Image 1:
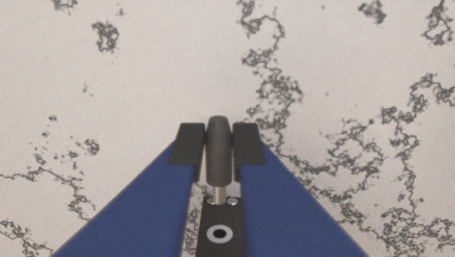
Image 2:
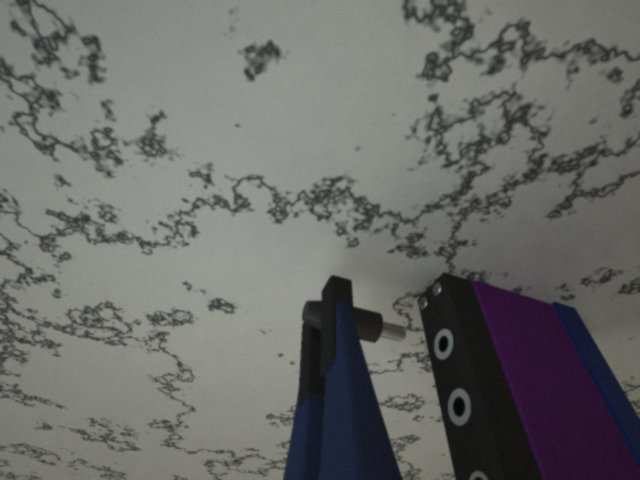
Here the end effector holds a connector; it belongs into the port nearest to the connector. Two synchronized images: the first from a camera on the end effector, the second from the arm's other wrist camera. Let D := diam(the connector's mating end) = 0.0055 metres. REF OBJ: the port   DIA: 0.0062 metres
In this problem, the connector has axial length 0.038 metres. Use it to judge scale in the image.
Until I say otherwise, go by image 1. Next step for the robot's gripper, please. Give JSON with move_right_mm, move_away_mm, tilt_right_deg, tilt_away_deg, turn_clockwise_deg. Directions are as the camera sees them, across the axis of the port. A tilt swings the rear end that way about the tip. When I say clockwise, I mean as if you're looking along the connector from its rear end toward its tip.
{"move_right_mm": 0.3, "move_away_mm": 0.0, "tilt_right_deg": 1, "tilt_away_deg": 0, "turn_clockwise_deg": 0}
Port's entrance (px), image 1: (219,233)
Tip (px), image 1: (219,202)
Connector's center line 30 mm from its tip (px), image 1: (218,137)
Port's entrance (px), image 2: (443,343)
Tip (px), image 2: (403,334)
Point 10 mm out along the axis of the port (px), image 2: (420,337)
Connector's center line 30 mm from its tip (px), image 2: (326,315)
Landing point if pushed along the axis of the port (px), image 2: (442,344)
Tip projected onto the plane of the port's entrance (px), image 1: (219,233)

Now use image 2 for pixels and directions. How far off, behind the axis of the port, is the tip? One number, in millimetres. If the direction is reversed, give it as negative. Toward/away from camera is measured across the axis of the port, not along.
0
